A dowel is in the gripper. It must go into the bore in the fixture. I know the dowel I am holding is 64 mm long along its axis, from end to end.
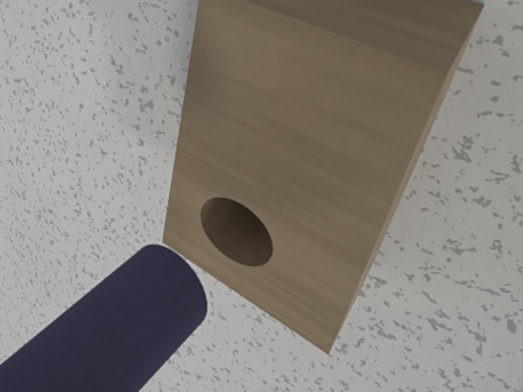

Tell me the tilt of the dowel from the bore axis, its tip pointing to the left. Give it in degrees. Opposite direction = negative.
-5

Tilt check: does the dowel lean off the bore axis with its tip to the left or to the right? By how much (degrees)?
Right, 5°

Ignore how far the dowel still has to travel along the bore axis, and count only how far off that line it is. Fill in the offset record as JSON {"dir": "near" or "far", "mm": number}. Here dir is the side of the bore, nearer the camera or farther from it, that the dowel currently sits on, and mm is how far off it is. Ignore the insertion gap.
{"dir": "near", "mm": 6}

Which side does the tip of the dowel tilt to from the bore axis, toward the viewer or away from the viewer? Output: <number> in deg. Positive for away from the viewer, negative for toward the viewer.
5
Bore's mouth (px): [235, 232]
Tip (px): [169, 285]
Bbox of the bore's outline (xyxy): [200, 197, 272, 266]
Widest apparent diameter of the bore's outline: 86 px
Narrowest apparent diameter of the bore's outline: 51 px
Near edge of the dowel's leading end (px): [187, 262]
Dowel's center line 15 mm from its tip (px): [104, 347]
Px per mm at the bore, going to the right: 6.1
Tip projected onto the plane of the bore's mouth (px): [236, 203]
